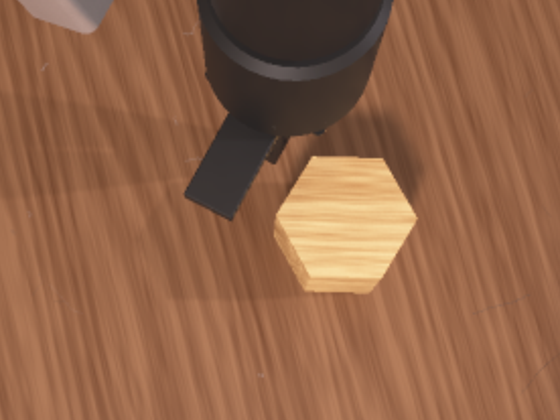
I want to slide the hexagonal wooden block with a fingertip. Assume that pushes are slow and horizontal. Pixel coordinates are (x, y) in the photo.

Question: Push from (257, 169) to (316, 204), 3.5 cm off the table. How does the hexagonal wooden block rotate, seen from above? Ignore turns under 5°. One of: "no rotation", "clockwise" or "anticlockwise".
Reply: no rotation

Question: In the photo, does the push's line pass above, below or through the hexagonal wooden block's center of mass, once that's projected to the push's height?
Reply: Through it

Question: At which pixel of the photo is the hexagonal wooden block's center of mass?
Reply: (341, 227)

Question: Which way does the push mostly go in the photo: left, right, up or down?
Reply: right
